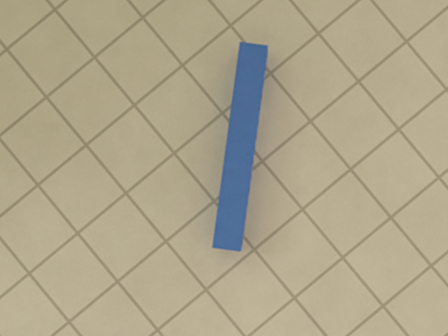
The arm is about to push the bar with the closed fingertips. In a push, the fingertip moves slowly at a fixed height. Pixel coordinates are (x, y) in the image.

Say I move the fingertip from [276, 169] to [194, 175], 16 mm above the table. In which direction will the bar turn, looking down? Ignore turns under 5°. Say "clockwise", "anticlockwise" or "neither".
clockwise
